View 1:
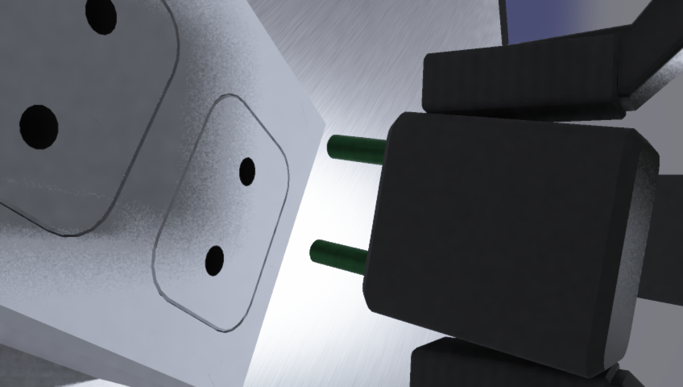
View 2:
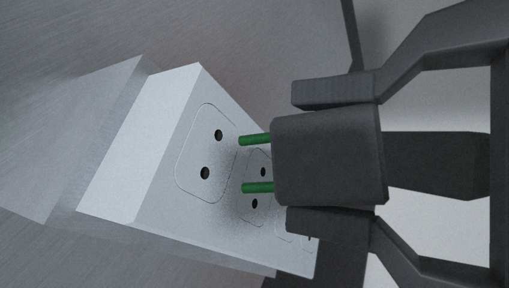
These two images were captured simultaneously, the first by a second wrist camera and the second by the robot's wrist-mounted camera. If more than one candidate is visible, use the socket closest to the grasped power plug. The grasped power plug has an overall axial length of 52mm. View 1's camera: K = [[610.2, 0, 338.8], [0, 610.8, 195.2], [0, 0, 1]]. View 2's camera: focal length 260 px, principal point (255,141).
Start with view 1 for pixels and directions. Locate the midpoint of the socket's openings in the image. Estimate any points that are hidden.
(231,214)

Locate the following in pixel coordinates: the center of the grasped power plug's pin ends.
(323,198)

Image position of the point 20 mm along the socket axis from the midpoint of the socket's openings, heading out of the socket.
(325,223)

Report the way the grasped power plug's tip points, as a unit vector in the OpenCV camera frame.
[-0.80, -0.14, 0.58]

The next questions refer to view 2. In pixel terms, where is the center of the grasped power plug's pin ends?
(241,164)

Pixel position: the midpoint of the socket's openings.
(212,153)

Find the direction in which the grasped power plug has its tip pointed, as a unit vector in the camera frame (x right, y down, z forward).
[-0.91, 0.11, 0.40]

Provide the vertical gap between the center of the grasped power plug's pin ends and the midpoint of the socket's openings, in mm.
18.2 mm

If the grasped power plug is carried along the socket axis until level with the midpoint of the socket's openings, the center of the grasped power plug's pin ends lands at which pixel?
(208,163)

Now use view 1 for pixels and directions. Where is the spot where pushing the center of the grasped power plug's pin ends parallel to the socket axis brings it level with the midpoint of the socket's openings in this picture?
(239,192)

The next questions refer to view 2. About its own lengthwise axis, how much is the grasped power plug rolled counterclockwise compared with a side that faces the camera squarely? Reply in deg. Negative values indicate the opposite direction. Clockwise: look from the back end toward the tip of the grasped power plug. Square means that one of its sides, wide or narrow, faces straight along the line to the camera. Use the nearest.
-2

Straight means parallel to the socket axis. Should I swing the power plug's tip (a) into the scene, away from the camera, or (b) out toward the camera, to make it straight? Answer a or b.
a

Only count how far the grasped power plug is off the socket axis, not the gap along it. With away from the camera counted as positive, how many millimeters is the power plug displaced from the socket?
-1.9 mm

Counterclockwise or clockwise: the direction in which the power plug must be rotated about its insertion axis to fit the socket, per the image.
clockwise

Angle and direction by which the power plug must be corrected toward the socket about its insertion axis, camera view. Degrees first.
25° clockwise
